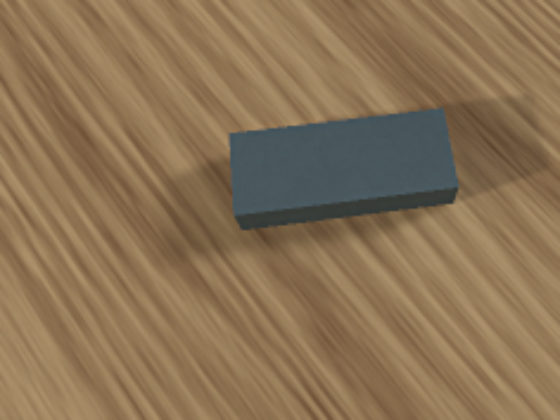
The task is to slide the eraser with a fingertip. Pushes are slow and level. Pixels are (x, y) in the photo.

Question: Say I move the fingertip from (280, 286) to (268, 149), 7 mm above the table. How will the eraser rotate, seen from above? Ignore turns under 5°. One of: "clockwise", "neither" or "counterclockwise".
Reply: clockwise
